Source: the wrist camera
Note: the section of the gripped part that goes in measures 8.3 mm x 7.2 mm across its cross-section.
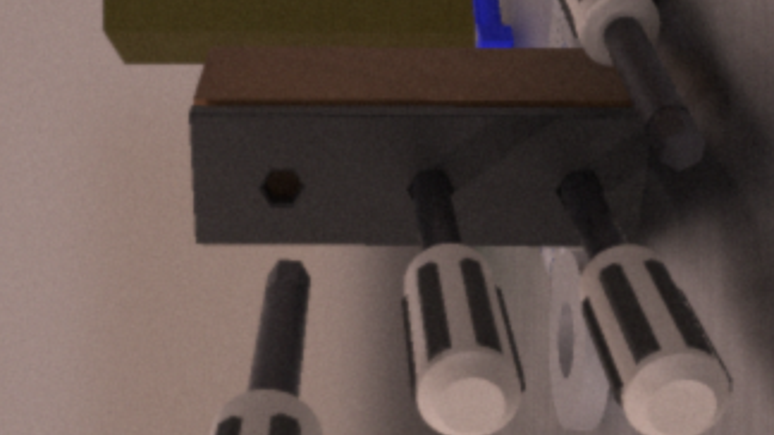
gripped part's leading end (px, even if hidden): (289, 275)
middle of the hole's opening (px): (283, 188)
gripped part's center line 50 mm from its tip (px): (269, 418)
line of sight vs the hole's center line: 23°
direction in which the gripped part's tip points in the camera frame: [0.05, -0.46, 0.89]
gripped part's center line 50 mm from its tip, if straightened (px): (278, 425)
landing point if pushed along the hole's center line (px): (296, 184)
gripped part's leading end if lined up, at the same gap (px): (274, 280)
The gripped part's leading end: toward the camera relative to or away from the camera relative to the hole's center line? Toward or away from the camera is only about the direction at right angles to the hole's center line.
toward
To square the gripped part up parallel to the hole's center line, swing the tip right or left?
left
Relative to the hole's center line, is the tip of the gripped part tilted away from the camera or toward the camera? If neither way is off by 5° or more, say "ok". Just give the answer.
ok
